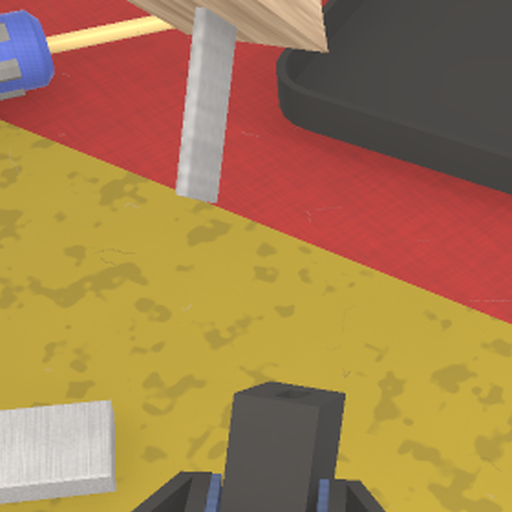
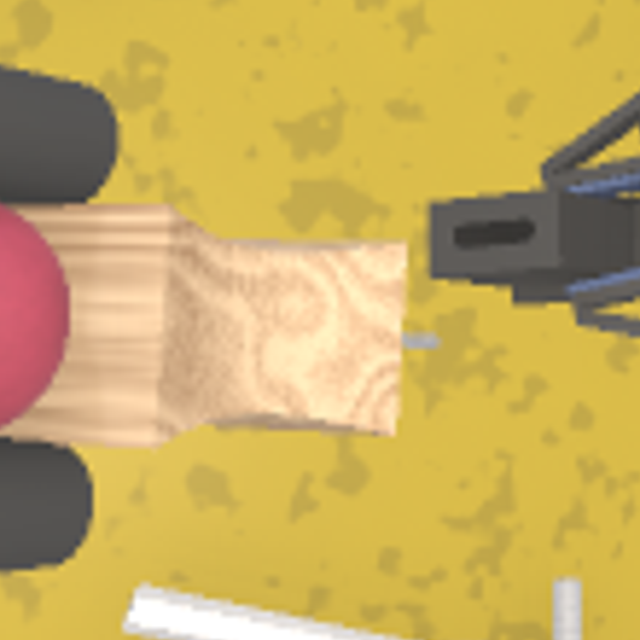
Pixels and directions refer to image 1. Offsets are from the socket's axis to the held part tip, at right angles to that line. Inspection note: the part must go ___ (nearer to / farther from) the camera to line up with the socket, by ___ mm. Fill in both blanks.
Nearer to, 2.4 mm

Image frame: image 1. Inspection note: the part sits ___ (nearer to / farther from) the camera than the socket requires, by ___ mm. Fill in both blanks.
Farther from, 2.4 mm

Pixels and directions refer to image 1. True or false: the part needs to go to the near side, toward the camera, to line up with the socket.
True

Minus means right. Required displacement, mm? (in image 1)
-11.1 mm
